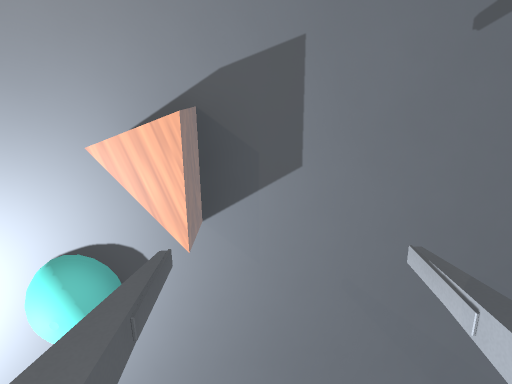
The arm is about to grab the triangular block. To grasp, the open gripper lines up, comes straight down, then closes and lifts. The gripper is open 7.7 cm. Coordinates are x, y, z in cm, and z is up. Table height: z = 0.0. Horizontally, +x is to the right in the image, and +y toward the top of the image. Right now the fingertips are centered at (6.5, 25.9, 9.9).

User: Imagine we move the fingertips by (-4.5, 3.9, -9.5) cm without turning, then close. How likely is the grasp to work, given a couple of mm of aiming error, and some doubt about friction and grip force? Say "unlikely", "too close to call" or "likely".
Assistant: too close to call

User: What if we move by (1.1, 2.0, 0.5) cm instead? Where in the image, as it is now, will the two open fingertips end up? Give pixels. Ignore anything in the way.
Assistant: (200, 205) and (459, 201)

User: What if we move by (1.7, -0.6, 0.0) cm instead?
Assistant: (225, 273) and (458, 269)

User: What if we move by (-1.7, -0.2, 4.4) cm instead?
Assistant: (42, 361) and (413, 356)

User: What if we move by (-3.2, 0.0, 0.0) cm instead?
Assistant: (75, 257) and (310, 253)

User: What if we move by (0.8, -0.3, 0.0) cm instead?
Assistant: (196, 265) and (429, 261)

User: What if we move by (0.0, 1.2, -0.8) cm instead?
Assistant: (176, 214) and (403, 210)

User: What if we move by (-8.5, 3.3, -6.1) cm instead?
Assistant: (15, 134) and (179, 131)
